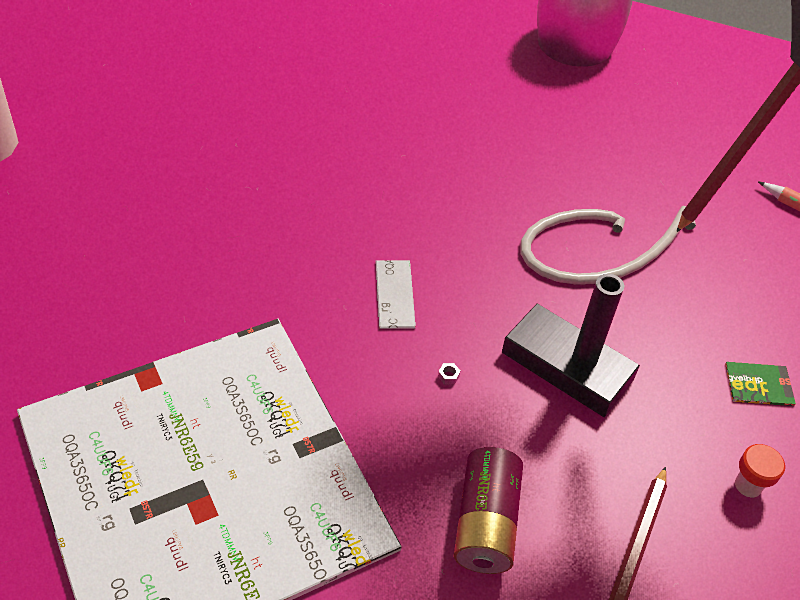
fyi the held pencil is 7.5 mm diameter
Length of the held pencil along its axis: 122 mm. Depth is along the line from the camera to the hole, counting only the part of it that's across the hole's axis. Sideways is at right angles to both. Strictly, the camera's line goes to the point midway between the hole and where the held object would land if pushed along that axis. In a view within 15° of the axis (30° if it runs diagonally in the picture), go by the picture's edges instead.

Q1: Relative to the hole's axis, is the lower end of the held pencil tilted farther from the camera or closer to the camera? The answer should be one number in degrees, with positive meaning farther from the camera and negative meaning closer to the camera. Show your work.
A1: If it were straight, the held pencil would be seen about 48° from end-on
It's seen about 59° from end-on
Its tail end leans 59 - 48 = 11° farther from the camera, so its lower end points closer to the camera
=> -11

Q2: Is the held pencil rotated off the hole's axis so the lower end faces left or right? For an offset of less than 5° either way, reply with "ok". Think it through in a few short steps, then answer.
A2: Lower end at [677, 231]
50 mm back along its center line: [741, 146]
If it were straight, that would be at [710, 146]
The difference has a component of 29.4 px right
At about 2.5 px/mm, that's 29.4 / 2.5 = 11.8 mm
Its tail end leans asin(11.8 / 50) = 14° that way, so its lower end points left
=> left

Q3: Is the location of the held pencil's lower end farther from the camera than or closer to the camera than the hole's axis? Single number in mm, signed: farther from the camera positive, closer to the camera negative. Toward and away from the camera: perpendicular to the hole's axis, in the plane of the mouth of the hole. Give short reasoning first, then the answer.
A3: Lower end at [677, 231], hole at [610, 284]
Gap along the axis ≈ 23.8 mm
Pushed straight in, it lands at [663, 266]
Its miss has a component of 33.9 px farther from the camera
Scale that way ≈ 1.54 px/mm
Offset = 33.9 / 1.54 = 22.0 mm
=> 22.0
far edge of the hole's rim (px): [612, 277]
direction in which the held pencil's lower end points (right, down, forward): [-0.34, 0.65, 0.68]
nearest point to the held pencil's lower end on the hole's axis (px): [622, 248]
